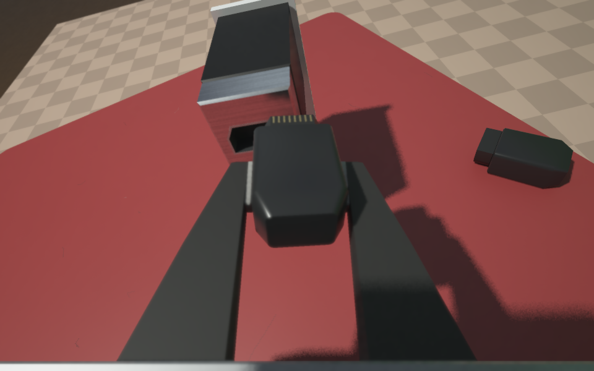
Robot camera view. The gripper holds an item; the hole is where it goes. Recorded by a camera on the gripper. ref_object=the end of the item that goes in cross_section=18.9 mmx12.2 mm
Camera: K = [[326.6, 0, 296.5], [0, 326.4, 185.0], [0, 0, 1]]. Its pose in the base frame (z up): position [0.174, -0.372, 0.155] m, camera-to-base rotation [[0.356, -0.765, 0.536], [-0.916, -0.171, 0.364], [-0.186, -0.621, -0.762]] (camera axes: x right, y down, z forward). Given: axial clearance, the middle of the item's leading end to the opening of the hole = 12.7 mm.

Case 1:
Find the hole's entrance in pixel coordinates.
[254, 137]
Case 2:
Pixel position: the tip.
[292, 131]
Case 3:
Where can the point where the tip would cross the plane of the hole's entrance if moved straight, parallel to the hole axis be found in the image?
[291, 107]
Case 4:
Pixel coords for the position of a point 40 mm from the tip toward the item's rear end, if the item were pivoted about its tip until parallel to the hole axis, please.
[295, 239]
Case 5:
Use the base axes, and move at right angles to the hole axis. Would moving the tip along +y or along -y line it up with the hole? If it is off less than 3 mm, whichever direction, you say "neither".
+y
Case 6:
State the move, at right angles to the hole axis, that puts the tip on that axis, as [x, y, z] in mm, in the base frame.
[-6.4, 15.1, -10.9]
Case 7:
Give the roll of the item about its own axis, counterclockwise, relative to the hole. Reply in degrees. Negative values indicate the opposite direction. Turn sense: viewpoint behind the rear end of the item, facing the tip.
-11
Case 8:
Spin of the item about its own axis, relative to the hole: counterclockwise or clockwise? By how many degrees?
clockwise, 11°
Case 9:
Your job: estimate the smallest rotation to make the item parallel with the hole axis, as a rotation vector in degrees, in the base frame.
[2, -6, -3]
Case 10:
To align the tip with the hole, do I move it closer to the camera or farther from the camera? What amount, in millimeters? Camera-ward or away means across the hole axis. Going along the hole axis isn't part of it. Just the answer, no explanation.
farther, 15 mm
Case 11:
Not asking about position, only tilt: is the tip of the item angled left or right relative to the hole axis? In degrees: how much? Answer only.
left, 1°
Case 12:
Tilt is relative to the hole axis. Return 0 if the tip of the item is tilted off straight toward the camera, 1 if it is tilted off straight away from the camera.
1
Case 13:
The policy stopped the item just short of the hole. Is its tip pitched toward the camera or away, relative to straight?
Its tip is pitched away from the camera.
